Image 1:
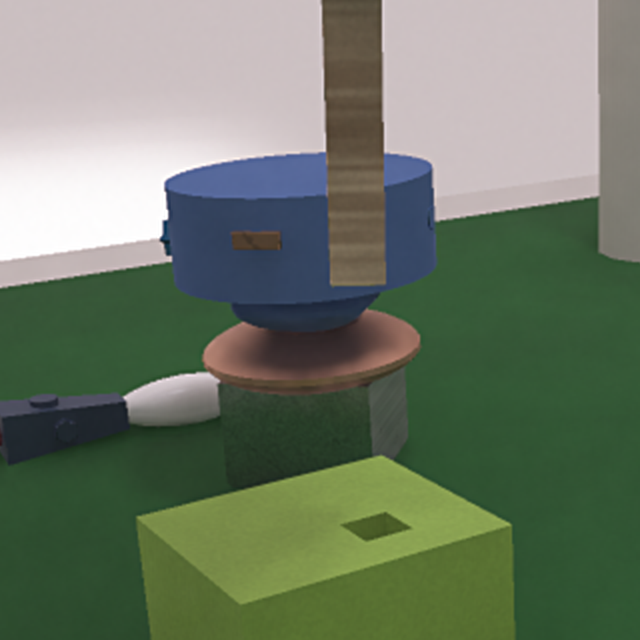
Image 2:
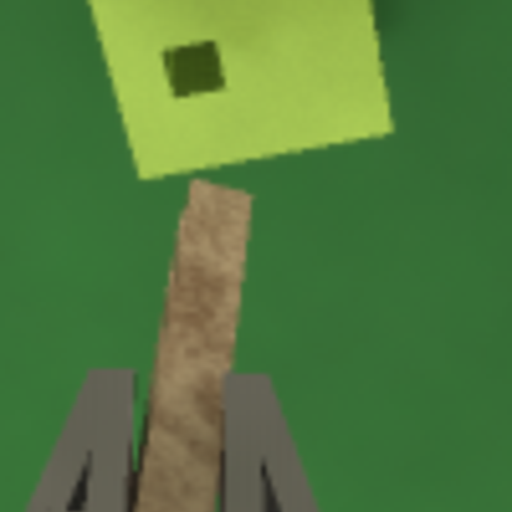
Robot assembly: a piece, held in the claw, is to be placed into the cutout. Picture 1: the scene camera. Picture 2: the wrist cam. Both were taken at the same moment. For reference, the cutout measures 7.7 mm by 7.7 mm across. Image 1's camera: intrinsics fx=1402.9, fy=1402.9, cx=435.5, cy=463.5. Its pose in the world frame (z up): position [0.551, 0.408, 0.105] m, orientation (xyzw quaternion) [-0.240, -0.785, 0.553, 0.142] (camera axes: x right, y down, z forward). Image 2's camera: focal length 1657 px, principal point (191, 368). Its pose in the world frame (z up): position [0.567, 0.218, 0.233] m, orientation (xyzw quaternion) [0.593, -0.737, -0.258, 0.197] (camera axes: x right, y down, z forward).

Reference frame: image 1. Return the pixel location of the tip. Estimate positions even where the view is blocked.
(357, 278)
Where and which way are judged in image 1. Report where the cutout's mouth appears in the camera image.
(376, 526)
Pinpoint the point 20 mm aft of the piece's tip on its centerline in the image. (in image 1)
(353, 130)
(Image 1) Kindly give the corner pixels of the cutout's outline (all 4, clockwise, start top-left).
(339, 524), (385, 512), (413, 528), (366, 541)
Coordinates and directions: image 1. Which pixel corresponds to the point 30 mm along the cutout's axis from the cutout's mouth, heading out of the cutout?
(363, 322)
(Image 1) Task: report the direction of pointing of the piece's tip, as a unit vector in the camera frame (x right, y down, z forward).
[0.00, 0.91, 0.41]
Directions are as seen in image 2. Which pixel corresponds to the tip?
(215, 210)
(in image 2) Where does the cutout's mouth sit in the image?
(194, 69)
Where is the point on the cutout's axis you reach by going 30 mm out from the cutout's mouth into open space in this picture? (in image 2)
(190, 183)
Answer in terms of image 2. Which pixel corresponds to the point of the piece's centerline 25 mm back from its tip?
(196, 335)
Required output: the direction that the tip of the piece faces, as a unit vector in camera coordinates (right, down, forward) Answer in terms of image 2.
[0.09, -0.63, 0.77]
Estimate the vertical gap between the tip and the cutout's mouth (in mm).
35.5 mm
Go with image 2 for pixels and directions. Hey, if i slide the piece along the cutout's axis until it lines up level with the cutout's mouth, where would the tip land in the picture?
(216, 72)
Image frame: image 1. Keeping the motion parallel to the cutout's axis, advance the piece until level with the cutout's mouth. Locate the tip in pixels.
(372, 518)
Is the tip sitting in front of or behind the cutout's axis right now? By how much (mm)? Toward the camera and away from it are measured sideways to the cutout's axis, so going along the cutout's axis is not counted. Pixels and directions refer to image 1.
behind, 3.1 mm
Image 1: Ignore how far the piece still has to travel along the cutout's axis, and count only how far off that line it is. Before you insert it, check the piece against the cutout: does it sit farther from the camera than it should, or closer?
Farther
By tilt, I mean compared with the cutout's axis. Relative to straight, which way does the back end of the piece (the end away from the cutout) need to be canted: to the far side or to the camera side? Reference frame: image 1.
Far side
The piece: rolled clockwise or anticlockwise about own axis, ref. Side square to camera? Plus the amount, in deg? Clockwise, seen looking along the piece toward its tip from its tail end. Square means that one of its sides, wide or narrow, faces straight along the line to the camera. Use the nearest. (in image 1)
anticlockwise, 2 degrees
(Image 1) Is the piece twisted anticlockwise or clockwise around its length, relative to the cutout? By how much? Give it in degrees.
clockwise, 27 degrees
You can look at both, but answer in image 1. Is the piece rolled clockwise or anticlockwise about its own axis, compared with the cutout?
clockwise
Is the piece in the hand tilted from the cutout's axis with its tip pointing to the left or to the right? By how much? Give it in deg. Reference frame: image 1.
left, 2 degrees
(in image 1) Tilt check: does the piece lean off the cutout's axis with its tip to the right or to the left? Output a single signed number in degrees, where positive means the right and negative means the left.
-2
